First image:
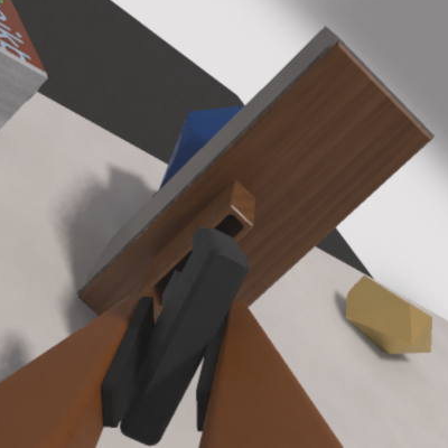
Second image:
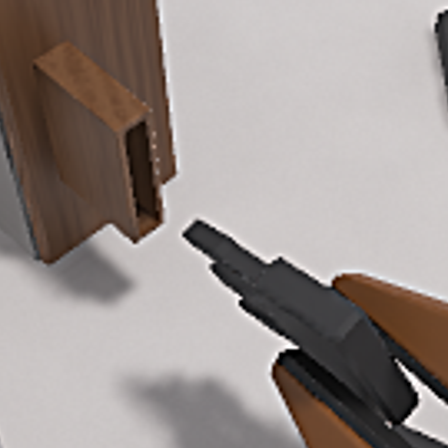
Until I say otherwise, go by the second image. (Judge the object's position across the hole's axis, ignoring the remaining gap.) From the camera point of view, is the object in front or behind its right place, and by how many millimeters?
In front, 4.2 mm

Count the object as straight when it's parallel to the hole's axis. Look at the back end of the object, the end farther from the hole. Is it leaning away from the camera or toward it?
Toward it

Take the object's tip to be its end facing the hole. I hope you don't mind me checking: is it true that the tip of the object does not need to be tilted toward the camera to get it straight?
No

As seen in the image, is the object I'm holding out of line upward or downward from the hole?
downward

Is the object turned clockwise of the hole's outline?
No.

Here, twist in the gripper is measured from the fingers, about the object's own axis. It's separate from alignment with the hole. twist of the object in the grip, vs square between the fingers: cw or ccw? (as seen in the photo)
cw

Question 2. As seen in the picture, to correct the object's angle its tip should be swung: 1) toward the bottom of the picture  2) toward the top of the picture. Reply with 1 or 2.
2

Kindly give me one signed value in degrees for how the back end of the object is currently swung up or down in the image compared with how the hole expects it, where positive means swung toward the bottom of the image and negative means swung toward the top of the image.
-5°

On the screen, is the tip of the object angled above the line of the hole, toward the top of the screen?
No
